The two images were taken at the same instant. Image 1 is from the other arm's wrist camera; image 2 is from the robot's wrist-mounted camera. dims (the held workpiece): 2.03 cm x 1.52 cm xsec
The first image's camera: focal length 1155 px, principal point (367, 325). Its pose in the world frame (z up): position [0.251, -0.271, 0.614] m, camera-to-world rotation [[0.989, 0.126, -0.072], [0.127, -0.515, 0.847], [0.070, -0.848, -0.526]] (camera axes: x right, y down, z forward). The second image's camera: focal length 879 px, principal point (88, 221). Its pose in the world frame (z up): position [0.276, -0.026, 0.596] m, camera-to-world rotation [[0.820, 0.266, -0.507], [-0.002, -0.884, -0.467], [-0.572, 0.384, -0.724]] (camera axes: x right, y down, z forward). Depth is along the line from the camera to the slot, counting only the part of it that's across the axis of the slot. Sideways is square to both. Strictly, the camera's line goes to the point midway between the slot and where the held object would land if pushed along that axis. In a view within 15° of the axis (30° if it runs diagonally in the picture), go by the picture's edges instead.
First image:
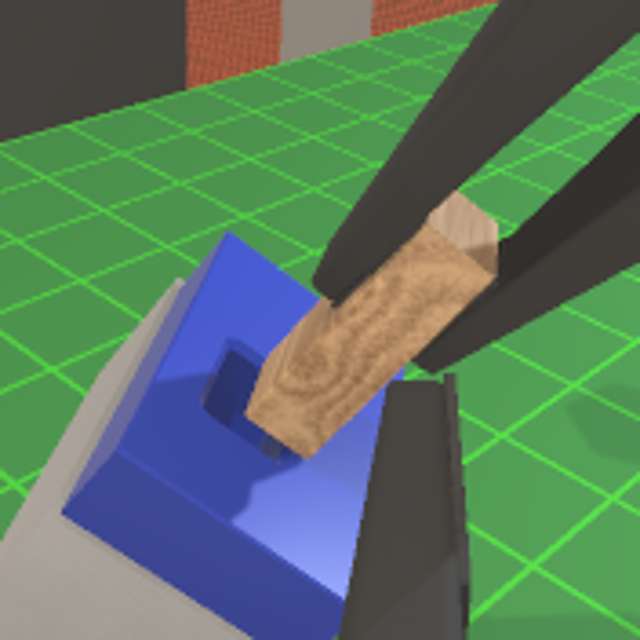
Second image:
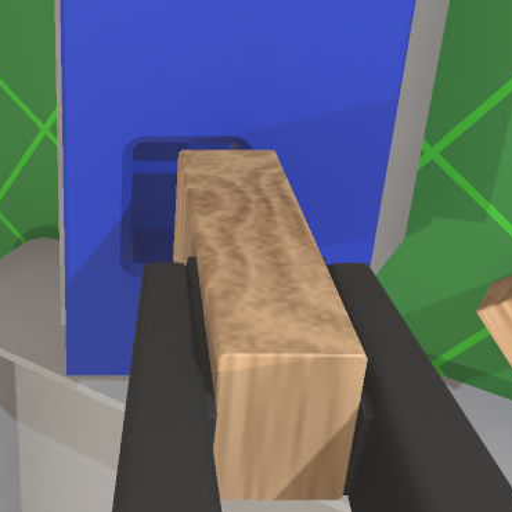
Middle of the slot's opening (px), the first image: (256, 398)
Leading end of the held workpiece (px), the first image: (286, 408)
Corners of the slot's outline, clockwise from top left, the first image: (233, 341), (302, 390), (281, 458), (206, 406)
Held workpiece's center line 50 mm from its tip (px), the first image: (453, 235)
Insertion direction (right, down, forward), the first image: [-0.62, 0.63, 0.48]
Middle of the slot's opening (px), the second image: (184, 210)
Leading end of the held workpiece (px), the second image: (222, 207)
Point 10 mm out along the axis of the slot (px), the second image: (190, 239)
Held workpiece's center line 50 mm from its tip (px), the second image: (279, 413)
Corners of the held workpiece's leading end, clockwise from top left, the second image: (178, 149), (276, 149), (264, 262), (172, 262)
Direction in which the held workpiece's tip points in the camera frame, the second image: [0.01, -0.47, 0.88]
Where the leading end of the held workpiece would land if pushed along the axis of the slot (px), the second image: (221, 204)
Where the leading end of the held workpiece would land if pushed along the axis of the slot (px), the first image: (282, 412)

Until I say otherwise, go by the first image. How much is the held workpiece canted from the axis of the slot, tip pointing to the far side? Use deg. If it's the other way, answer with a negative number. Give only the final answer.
0

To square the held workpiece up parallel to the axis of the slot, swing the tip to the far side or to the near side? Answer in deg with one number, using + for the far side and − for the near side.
0

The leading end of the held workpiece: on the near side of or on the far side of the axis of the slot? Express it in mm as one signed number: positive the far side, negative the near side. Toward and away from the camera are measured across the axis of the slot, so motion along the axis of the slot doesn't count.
2.6

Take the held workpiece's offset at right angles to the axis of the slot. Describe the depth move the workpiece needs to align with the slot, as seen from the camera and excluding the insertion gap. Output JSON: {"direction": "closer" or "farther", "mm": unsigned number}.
{"direction": "closer", "mm": 2.6}

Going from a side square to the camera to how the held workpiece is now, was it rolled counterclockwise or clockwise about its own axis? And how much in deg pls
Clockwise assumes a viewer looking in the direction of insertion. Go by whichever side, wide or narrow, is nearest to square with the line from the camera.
Counterclockwise, 16°

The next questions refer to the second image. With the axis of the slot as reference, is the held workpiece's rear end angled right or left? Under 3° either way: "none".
none

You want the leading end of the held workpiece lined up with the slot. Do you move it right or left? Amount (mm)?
Left, 6.0 mm

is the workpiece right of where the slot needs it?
yes
